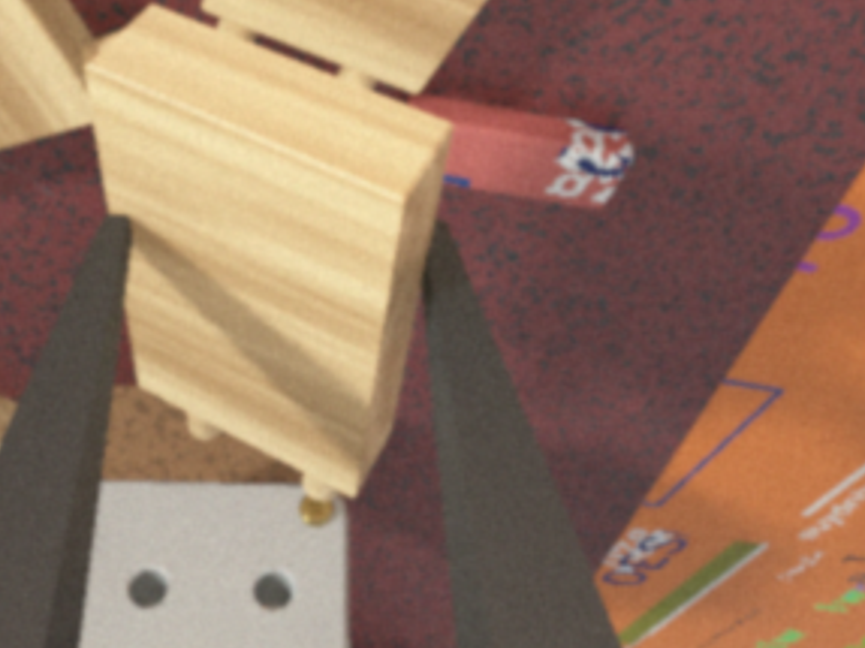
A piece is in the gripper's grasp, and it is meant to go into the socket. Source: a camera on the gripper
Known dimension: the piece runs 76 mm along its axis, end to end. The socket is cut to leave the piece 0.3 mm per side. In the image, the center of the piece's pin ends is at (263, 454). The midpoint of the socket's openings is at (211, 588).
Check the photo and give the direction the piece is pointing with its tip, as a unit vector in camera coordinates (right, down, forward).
[-0.06, 0.66, 0.75]
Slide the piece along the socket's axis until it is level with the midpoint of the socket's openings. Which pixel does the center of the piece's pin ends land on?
(263, 526)
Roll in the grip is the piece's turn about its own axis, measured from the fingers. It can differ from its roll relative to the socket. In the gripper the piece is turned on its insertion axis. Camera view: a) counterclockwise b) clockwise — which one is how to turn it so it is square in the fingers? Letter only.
a
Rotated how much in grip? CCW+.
-29°
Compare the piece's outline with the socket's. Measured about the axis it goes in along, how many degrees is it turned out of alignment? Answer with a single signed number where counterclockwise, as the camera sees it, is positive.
-28 degrees
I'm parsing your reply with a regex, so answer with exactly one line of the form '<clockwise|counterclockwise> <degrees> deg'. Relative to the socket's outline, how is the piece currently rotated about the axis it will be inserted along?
clockwise 28 deg
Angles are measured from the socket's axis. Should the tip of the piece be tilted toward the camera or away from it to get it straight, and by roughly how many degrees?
Toward the camera, 3°
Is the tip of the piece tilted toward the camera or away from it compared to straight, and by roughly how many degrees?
Away from the camera, 3°
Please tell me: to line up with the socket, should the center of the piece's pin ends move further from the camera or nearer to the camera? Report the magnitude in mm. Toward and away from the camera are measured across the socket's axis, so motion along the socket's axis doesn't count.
nearer, 10 mm
